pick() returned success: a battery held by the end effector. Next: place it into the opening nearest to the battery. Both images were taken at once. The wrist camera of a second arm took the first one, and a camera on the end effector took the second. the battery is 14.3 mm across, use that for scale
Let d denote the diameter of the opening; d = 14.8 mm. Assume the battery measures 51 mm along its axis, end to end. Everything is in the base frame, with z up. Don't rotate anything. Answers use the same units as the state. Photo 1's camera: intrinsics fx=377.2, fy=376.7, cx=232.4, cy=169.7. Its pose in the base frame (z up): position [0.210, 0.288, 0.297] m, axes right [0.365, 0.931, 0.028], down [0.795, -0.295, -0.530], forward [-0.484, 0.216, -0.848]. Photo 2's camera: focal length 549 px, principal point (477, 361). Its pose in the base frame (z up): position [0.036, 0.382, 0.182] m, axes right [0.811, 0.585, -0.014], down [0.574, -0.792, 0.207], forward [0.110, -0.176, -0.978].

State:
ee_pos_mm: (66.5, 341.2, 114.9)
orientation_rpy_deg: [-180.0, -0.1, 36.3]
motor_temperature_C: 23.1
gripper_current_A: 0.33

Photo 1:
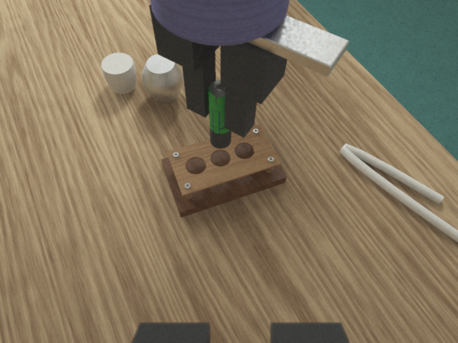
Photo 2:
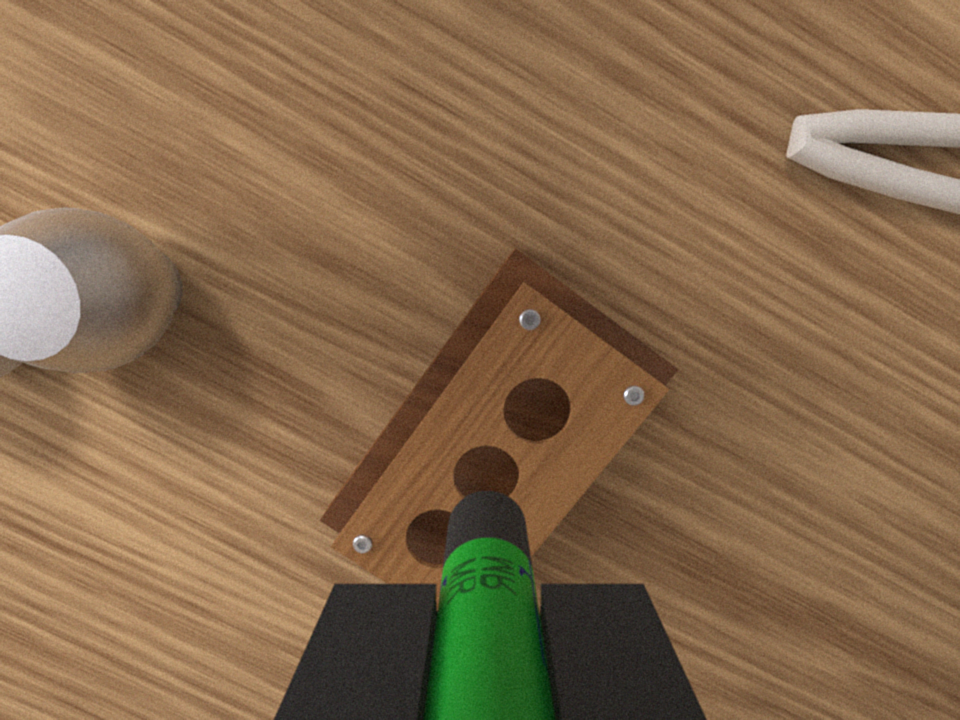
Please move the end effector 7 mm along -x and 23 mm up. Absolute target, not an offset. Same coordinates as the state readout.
(59.5, 341.2, 137.9)
